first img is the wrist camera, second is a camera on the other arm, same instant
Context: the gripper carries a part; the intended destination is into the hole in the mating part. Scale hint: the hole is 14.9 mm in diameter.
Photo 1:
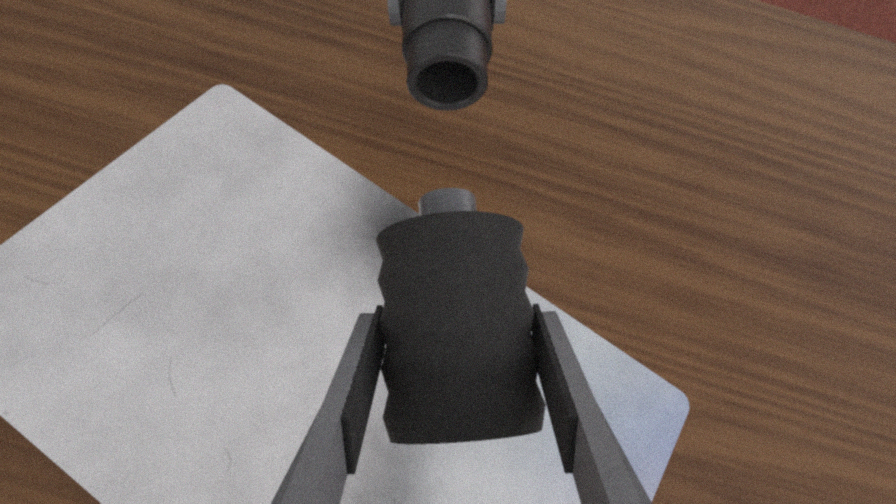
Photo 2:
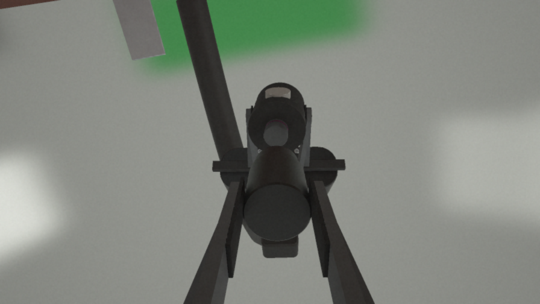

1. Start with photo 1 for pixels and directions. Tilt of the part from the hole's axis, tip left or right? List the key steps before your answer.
Tip at [446, 199]
50 mm back along its center line: [465, 429]
If it were straight, that would be at [447, 430]
The difference has a component of 18.3 px right
At about 5.11 px/mm, that's 18.3 / 5.11 = 3.6 mm
Its rear end leans asin(3.6 / 50) = 4° that way, so its tip points left
So: Left
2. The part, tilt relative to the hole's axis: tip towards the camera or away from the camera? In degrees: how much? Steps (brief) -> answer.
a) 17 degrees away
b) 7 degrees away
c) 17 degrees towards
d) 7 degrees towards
If it were straight, the part would be seen about 61° from end-on
It's seen about 68° from end-on
Its rear end leans 68 - 61 = 7° away from the camera, so its tip points towards the camera
So: d
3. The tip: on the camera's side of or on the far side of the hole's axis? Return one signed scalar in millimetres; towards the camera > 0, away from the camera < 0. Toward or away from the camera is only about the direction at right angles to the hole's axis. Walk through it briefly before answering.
Photo 1: tip at [446, 199], hole at [447, 85]
Photo 2: tip at [275, 136], hole at [276, 166]
Let g be the gap along the axis, d the offset away from photo 1's camera, and s the offset to the right in photo 1
s ≈ -0.2 mm
In photo 1 it looks 24.7 mm out along the axis: 0.75 g + 0.66 d = 24.7
In photo 2 it looks 15.7 mm out along the axis: 0.42 g + 0.91 d + 0.02 s = 15.7
Solving: g = 29.9 mm, d = 3.5 mm
So: -3.5
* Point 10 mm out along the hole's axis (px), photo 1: [447, 118]
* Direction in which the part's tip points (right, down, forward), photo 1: [-0.08, -0.96, 0.28]
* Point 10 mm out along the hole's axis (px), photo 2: [276, 157]
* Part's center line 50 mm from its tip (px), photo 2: [280, 104]
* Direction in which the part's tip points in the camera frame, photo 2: [-0.08, 0.49, -0.87]
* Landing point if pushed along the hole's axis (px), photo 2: [275, 159]
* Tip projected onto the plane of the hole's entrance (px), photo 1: [446, 94]
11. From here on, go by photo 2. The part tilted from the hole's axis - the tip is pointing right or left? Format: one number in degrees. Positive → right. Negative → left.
-4
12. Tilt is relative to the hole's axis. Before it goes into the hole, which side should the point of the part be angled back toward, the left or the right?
It should be angled back toward the right.
